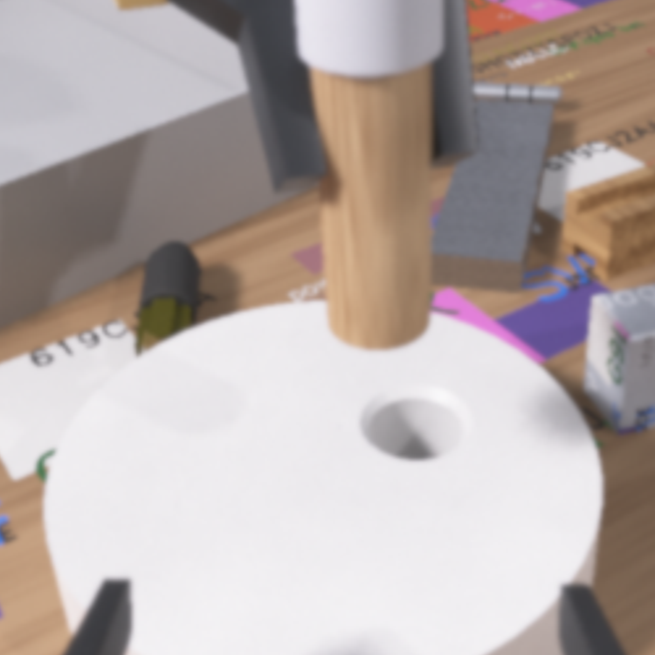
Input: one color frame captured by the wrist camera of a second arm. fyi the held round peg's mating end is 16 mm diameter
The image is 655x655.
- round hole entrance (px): [415, 421]
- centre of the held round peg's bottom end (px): [378, 319]
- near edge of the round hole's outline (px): [416, 454]
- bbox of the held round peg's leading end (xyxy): [327, 290, 430, 351]
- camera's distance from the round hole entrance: 21.0 cm
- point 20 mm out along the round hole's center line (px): [415, 334]
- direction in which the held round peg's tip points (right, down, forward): [0.05, 0.84, 0.53]
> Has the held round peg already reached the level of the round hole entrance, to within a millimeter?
no
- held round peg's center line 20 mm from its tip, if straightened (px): [375, 208]
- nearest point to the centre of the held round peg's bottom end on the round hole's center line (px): [414, 257]
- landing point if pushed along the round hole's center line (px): [383, 490]
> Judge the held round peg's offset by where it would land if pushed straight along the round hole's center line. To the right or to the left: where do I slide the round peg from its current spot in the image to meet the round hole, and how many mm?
To the right, 5.9 mm
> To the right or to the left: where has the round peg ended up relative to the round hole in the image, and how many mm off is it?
To the left, 5.9 mm
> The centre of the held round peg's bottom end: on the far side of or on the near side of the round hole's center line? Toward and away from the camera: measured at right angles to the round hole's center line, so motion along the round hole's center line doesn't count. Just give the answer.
near side
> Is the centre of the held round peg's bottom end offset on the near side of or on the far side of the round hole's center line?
near side
